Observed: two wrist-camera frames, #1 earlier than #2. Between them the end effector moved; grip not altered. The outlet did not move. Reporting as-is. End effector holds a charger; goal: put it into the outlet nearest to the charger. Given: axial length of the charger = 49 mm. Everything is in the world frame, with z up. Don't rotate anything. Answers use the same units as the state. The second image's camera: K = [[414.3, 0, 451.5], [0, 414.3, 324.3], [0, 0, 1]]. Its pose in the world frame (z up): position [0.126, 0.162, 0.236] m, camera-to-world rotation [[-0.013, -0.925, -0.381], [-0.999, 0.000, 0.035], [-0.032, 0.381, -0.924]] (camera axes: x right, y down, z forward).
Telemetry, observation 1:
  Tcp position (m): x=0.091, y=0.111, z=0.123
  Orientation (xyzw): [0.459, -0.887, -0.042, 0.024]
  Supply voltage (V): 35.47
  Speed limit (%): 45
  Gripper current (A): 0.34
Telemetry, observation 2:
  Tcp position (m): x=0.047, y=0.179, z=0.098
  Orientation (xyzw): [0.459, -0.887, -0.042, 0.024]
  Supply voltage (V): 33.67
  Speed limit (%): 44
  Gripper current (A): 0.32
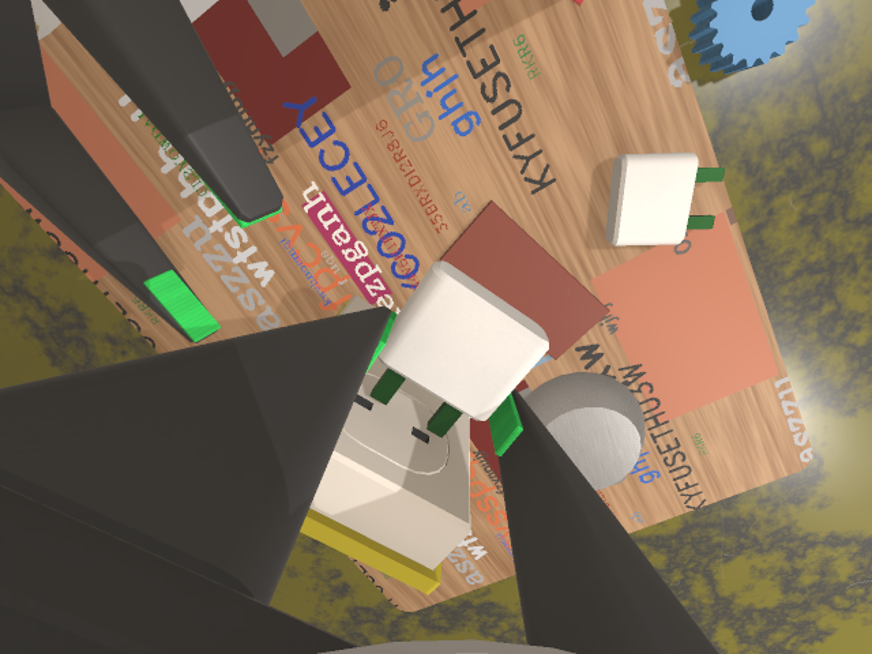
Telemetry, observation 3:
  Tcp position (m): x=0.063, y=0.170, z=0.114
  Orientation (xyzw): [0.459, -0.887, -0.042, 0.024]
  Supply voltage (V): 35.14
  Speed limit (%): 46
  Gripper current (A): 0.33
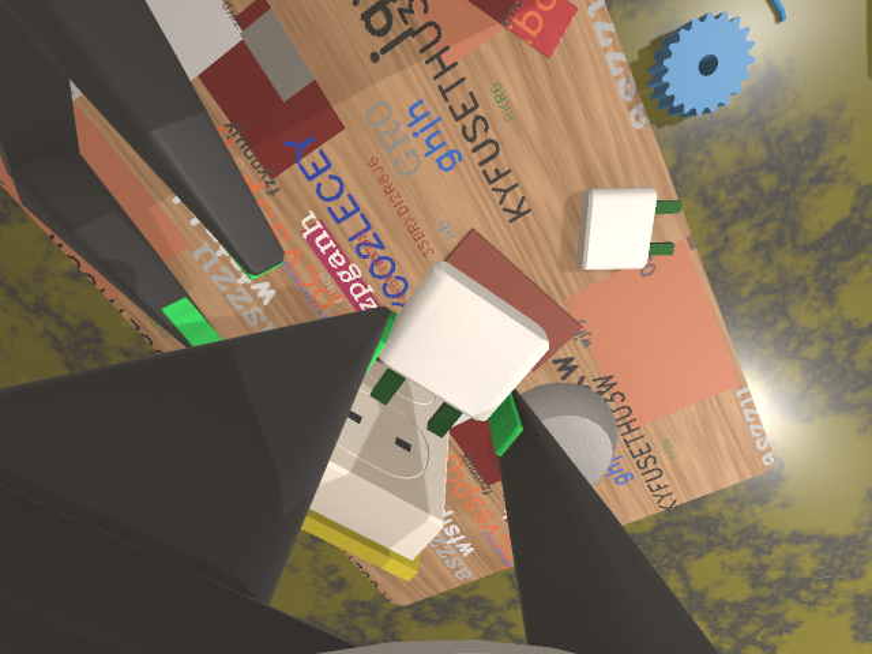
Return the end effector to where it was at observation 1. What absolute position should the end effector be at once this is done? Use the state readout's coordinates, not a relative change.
x=0.091, y=0.111, z=0.123
